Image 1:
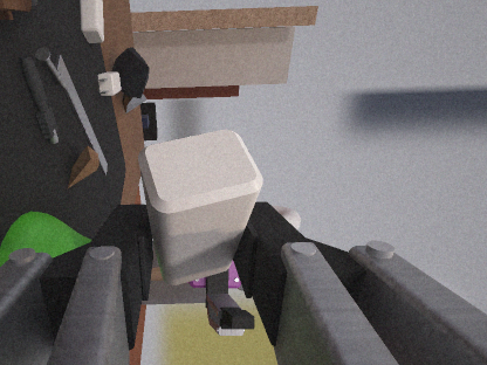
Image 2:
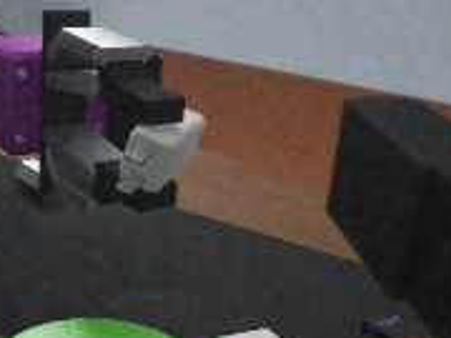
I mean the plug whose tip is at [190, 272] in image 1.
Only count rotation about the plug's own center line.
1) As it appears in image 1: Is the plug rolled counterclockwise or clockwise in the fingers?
Counterclockwise

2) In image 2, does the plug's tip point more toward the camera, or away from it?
Toward

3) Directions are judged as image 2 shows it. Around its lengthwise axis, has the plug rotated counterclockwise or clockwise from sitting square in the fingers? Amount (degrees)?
15° clockwise
